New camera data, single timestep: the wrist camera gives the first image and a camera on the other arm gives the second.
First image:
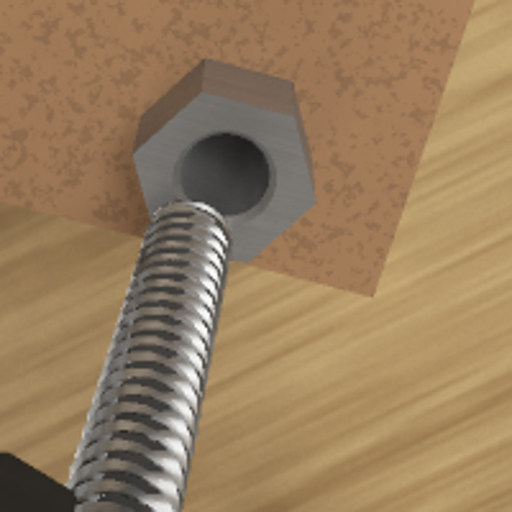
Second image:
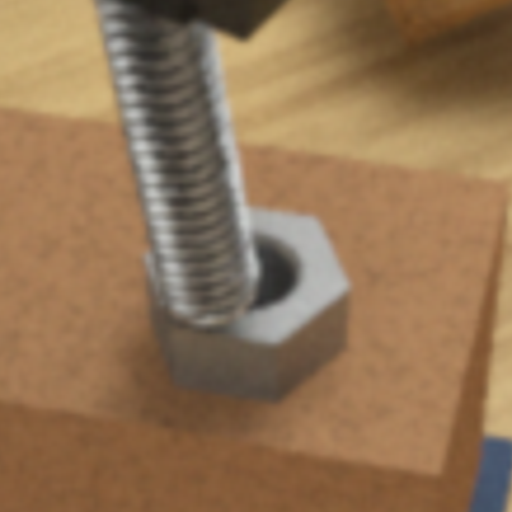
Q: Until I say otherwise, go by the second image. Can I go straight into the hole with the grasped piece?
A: No. Tilt the grasped piece's rear end 6.1° to the right and 4.0° away from the viewer, pivoting on its tip. Shift the grasped piece 3.7 mm to the right and 5.3 mm away from the viewer. Then slide it straight in.
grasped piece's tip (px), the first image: (190, 235)
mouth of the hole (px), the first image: (224, 179)
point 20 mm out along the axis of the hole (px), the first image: (219, 292)
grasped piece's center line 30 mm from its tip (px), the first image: (133, 462)
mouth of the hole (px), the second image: (245, 270)
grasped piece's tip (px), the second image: (210, 290)
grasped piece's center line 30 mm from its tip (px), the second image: (164, 62)
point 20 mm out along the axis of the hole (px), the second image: (242, 116)
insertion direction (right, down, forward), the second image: [0.01, 0.63, 0.78]
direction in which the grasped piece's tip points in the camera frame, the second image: [0.11, 0.57, 0.82]
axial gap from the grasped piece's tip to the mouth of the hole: 2.6 mm
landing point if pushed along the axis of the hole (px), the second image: (211, 308)
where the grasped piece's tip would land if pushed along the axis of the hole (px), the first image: (191, 221)
